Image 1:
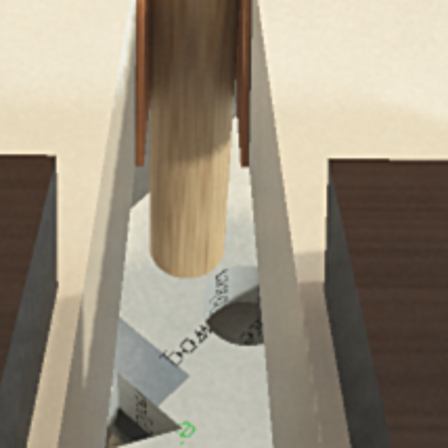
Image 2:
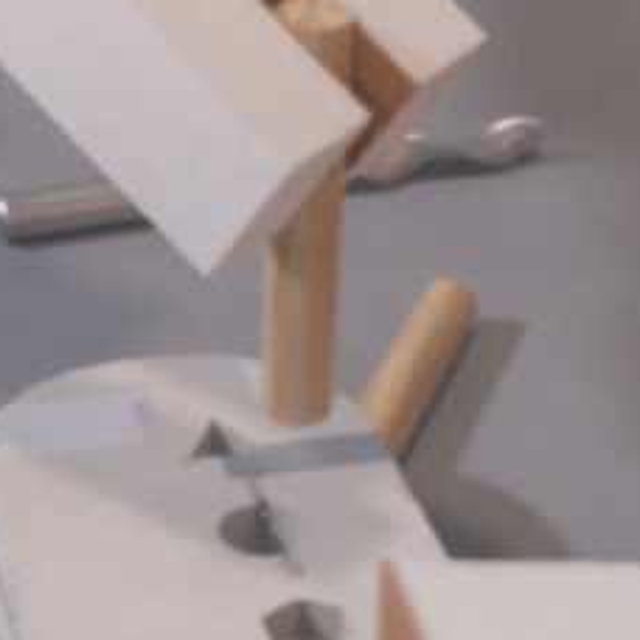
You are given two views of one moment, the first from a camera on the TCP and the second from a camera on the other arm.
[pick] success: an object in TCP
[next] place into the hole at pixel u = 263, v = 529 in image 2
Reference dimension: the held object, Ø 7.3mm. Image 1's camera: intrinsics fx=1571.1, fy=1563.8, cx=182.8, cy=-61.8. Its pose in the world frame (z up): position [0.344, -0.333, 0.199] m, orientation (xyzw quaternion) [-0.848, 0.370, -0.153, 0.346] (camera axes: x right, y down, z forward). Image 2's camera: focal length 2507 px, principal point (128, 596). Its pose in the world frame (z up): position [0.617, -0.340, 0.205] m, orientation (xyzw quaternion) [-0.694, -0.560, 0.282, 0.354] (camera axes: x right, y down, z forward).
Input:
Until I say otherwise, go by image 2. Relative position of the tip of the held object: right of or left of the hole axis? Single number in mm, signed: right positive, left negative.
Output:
2.7

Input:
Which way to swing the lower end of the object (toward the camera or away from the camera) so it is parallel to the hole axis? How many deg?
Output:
toward, 0.6°

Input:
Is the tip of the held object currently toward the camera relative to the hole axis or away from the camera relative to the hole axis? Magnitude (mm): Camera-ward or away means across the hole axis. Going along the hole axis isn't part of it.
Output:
away, 5.6 mm

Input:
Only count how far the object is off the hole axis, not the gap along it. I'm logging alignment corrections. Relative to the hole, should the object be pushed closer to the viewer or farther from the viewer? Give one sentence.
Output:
It should be pushed closer to the viewer.

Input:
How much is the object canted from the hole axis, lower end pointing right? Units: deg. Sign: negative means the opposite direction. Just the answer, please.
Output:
0.4
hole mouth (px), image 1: (246, 304)
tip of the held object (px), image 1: (186, 246)
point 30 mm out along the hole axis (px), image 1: (257, 125)
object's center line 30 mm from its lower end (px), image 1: (193, 46)
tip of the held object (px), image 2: (296, 407)
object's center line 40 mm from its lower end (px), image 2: (312, 41)
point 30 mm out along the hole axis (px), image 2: (275, 272)
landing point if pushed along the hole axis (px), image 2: (291, 501)
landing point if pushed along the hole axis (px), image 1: (186, 309)

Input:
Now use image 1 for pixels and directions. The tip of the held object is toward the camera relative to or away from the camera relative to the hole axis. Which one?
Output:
toward

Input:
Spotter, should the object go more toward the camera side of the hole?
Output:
No
